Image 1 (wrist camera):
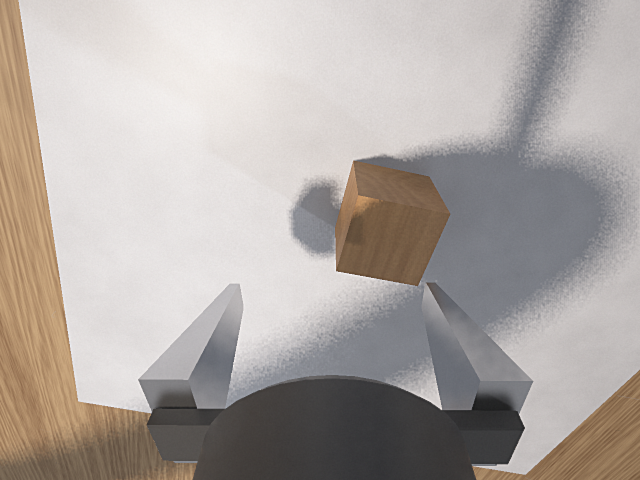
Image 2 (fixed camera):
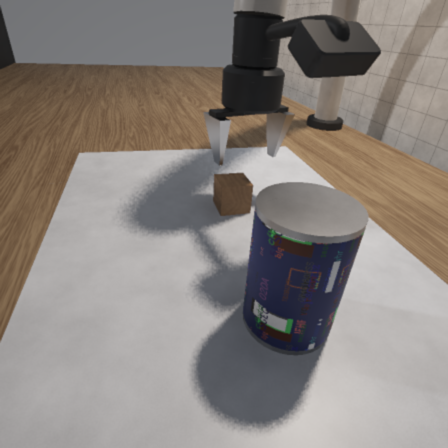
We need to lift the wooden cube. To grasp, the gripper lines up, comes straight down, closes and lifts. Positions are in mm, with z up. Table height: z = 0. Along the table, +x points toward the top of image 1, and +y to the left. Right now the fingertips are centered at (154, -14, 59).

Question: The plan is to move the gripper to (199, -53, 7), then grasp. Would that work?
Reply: No.

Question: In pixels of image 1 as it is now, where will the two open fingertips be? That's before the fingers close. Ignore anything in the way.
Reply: (333, 156) and (497, 154)

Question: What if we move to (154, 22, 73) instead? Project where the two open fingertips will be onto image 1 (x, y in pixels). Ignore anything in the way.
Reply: (146, 317) and (341, 317)
